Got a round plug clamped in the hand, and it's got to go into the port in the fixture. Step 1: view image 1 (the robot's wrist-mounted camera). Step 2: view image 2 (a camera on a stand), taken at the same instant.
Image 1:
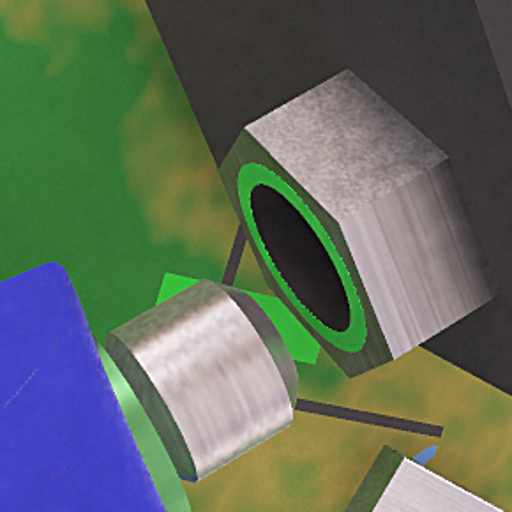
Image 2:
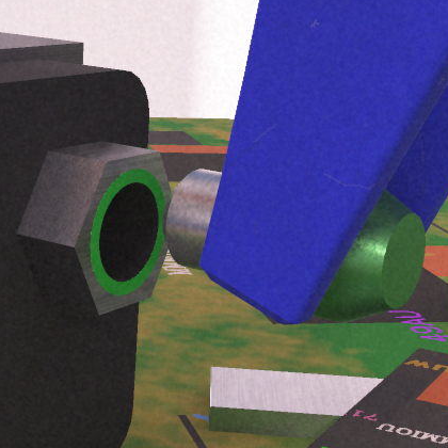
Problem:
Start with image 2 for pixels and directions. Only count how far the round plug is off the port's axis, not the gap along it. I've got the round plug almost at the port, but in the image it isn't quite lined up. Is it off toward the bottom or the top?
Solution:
top
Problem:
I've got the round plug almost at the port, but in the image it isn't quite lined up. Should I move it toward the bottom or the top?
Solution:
bottom
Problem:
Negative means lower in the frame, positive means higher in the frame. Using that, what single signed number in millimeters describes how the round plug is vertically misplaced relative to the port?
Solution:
+4.1 mm
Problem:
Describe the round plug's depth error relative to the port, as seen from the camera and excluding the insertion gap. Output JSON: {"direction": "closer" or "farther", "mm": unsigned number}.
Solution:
{"direction": "farther", "mm": 2.5}
